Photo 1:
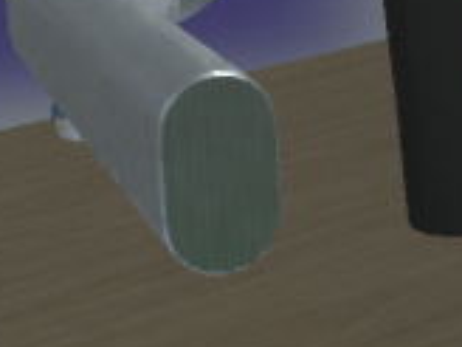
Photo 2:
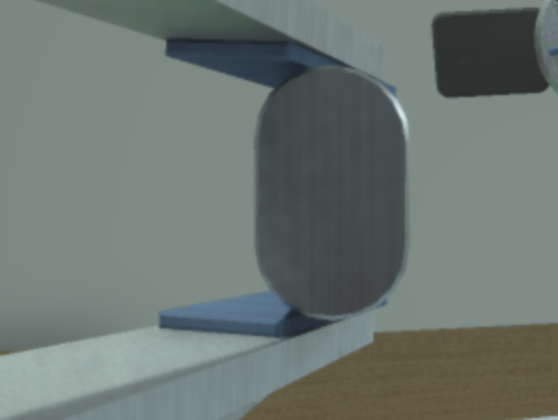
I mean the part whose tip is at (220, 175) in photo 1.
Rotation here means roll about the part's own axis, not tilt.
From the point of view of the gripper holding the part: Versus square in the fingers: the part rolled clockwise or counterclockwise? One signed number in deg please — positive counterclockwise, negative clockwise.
2
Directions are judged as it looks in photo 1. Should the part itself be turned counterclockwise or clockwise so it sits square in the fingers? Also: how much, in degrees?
2 degrees counterclockwise
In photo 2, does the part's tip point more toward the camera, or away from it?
away
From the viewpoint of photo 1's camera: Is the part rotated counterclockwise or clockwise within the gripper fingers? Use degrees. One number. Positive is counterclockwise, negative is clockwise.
-2
